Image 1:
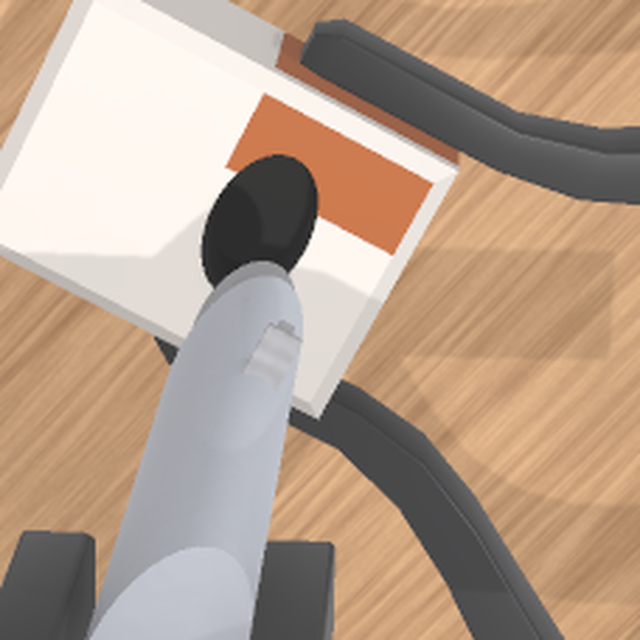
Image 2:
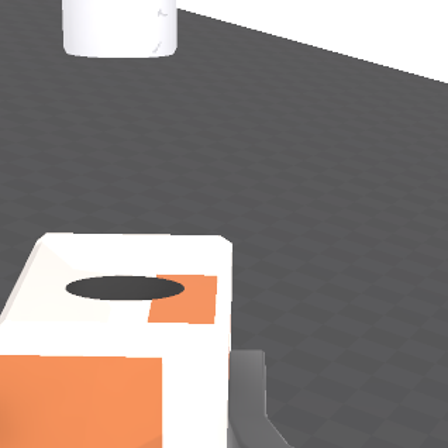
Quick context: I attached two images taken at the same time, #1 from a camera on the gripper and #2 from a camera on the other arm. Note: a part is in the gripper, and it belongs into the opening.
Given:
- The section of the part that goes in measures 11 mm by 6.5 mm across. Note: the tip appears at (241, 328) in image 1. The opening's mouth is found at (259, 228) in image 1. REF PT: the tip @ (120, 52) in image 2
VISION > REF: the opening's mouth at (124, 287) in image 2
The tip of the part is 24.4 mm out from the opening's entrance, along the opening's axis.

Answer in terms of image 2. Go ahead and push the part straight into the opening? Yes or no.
Yes. It's lined up and straight, so slide it straight in.
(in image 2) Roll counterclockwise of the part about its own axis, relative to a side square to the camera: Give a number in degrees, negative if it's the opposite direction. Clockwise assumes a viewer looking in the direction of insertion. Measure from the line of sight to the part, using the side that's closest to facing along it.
-5.2
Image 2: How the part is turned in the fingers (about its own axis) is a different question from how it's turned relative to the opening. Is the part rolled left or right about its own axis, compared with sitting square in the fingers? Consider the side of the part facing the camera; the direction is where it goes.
left
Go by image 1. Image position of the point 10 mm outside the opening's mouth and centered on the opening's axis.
(250, 265)
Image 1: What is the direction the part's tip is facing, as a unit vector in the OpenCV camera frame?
[0.06, -0.42, 0.90]
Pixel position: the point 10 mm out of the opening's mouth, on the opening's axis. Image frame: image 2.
(123, 195)
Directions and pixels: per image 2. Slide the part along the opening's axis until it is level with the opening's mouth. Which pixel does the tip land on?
(124, 289)
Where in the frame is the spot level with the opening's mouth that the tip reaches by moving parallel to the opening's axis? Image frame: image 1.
(264, 230)
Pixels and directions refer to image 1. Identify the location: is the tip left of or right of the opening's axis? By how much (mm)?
0 mm
